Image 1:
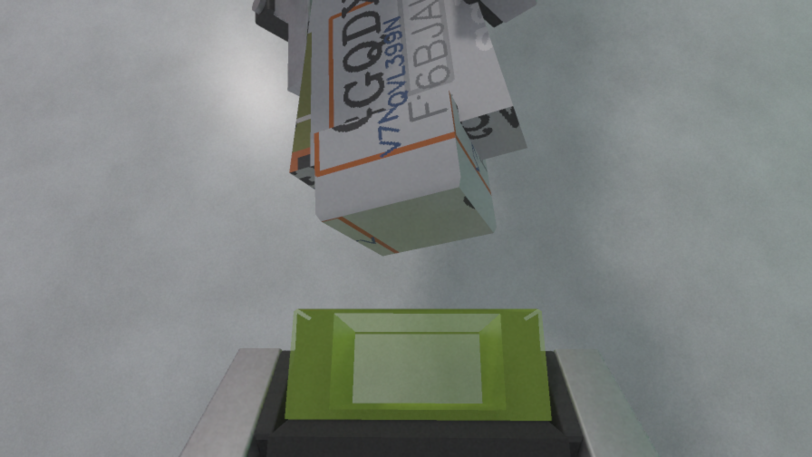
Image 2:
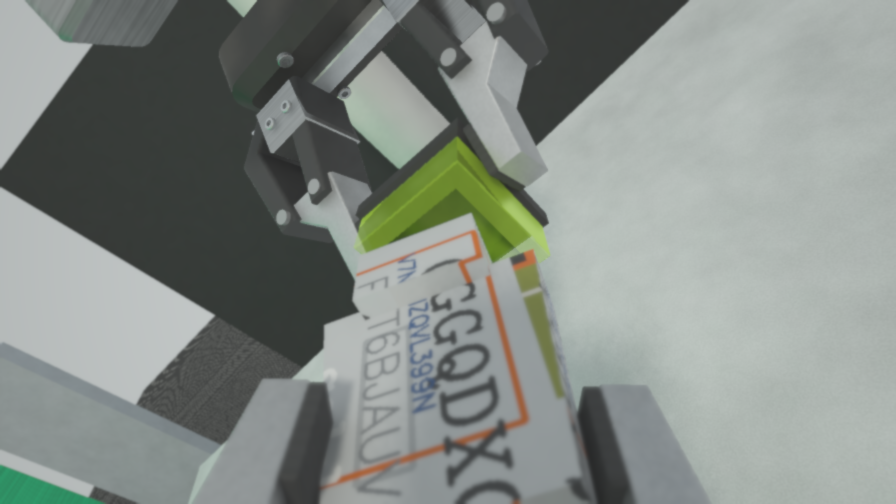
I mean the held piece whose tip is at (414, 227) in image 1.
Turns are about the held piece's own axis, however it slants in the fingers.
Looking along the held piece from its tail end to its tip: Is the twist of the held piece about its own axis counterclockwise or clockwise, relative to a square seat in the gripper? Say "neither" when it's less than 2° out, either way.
counterclockwise

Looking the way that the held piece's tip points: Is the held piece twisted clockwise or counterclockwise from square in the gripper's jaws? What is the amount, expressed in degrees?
22° counterclockwise

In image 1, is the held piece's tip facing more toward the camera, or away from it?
toward

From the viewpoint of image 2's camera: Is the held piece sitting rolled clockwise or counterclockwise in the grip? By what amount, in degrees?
22° counterclockwise

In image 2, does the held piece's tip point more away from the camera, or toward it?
away
